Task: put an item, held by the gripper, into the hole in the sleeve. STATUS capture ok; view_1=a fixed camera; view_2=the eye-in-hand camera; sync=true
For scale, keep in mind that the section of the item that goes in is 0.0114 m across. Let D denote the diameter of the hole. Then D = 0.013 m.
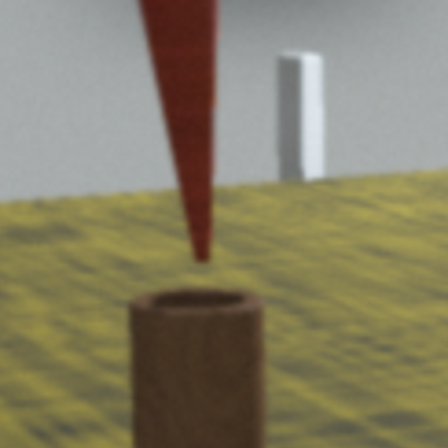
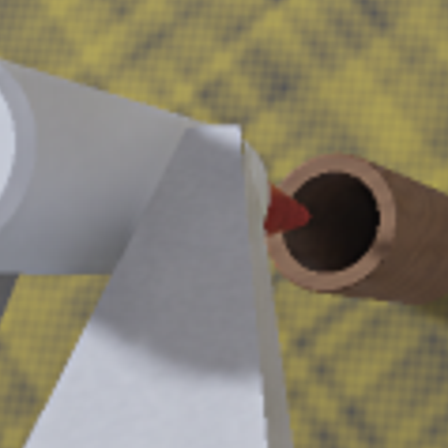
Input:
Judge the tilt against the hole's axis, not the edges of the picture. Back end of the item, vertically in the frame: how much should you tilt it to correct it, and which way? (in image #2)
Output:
2°, up
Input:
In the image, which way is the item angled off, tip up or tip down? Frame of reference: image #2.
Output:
Tip up
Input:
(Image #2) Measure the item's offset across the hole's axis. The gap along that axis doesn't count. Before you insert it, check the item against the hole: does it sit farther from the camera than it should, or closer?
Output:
Farther
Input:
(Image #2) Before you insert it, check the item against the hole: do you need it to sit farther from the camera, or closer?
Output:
Closer
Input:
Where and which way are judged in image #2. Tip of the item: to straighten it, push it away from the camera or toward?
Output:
Toward
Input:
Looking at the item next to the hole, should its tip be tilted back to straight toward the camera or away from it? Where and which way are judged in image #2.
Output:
Its tip should be tilted back toward the camera.
